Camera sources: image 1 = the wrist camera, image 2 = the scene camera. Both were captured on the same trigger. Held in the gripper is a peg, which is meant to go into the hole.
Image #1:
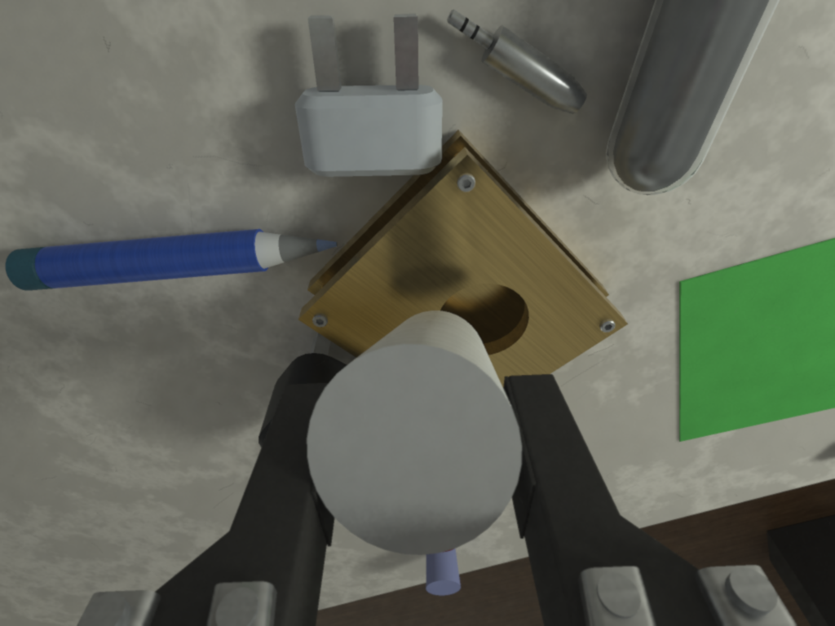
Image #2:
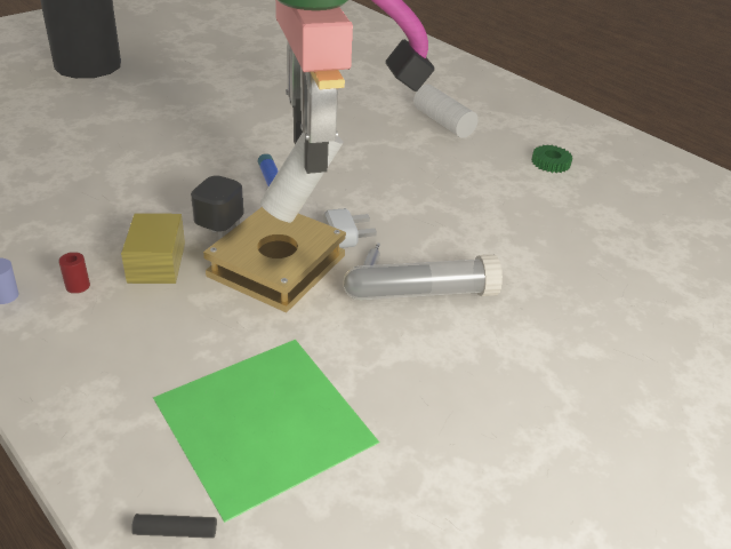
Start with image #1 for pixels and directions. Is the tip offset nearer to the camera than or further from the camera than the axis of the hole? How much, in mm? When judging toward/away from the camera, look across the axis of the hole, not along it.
nearer, 5.8 mm
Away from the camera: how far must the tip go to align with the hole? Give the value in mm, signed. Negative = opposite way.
5.8
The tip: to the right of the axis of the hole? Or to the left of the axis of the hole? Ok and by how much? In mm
left, 17.3 mm
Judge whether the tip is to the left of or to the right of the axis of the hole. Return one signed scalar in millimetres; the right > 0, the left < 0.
-17.3
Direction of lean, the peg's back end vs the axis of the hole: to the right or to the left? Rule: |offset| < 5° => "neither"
neither
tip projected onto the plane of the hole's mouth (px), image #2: [277, 232]
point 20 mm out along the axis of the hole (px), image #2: [277, 225]
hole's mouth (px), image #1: [482, 322]
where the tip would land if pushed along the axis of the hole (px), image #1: [431, 316]
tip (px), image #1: [435, 359]
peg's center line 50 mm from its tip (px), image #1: [424, 402]
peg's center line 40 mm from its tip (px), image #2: [302, 170]
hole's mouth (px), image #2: [277, 246]
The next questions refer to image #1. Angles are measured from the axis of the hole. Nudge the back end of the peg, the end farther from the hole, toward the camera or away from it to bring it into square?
Away from it
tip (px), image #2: [276, 210]
